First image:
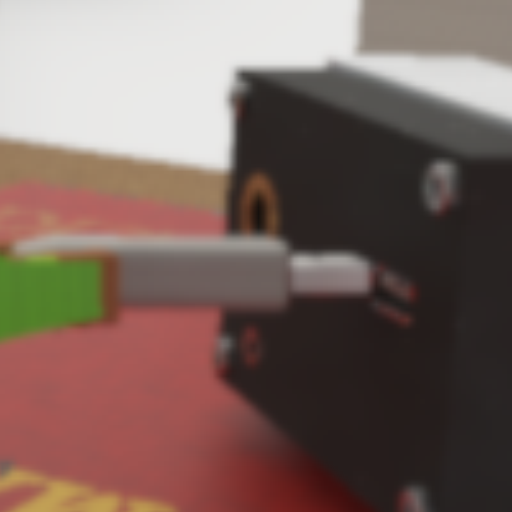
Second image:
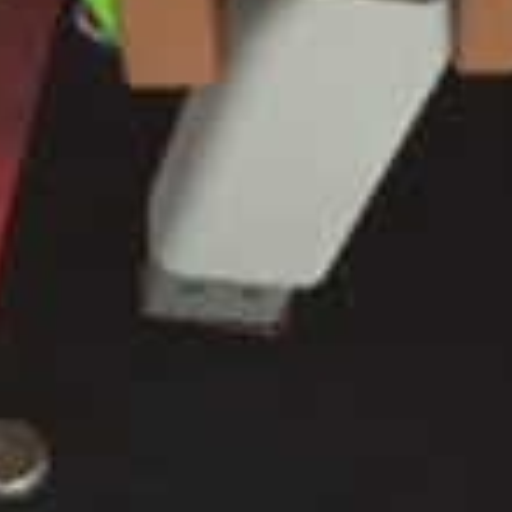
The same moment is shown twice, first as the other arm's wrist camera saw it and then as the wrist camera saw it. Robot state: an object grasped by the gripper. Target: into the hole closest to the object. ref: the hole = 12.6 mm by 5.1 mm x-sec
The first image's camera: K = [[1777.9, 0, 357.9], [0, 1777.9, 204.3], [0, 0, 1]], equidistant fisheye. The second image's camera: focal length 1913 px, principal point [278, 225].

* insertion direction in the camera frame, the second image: [-0.07, 0.51, 0.86]
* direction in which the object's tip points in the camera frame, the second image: [-0.24, 0.47, 0.85]

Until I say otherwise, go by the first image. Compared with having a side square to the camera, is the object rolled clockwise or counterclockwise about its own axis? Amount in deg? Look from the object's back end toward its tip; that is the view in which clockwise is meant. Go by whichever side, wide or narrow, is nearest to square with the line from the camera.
Hard to tell from this view: somewhere between 18° clockwise and 12° counterclockwise. I'd look again from closer, or from another side.
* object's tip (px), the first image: [358, 274]

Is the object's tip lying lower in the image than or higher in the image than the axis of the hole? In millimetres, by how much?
3.1 mm higher
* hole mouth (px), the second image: [216, 297]
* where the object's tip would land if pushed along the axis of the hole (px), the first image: [393, 273]
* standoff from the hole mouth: 5.8 mm

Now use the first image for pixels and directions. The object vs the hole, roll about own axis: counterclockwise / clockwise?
counterclockwise
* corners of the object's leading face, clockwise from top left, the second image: [142, 268], [273, 281], [274, 326], [141, 313]
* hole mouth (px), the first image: [390, 293]
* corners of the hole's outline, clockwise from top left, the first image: [374, 267], [410, 287], [408, 321], [371, 299]
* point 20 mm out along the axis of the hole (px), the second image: [225, 182]
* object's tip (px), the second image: [208, 297]
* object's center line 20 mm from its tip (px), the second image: [260, 187]

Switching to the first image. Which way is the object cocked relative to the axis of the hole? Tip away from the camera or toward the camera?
toward
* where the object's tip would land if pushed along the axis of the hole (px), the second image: [206, 328]
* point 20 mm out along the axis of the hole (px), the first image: [268, 299]
